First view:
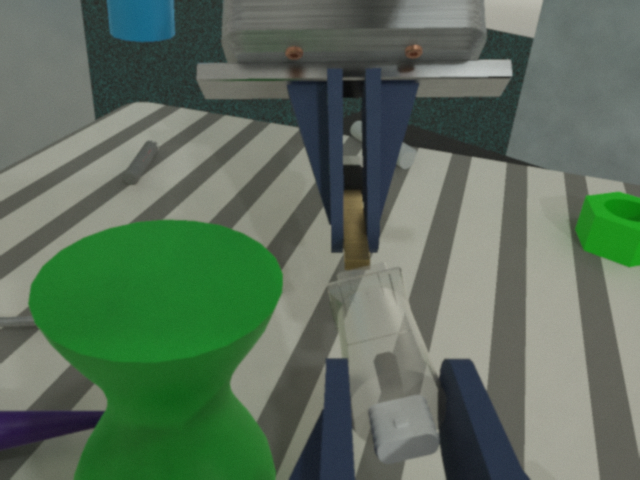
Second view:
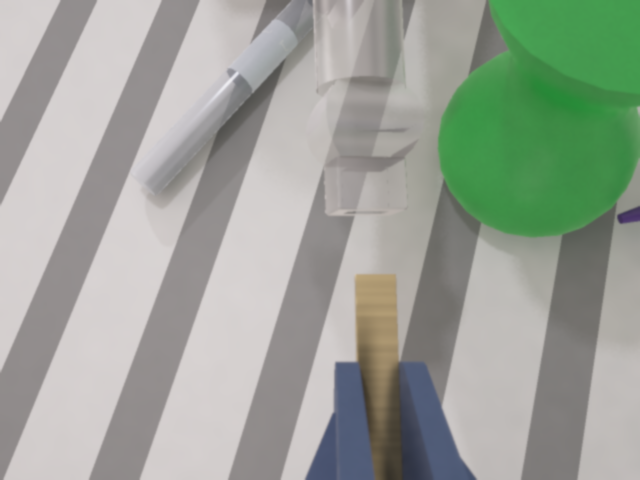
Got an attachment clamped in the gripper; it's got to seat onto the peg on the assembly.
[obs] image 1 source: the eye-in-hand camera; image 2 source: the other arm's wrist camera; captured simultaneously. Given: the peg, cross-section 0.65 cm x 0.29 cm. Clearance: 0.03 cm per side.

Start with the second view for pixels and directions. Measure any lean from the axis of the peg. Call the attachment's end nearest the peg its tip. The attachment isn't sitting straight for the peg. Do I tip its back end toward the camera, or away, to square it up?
Away
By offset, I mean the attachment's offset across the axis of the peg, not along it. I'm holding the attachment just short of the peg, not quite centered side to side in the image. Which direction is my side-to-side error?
Leftward.
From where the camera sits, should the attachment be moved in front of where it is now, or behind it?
behind
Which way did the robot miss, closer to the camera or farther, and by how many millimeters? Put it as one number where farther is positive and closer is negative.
-0.8 mm
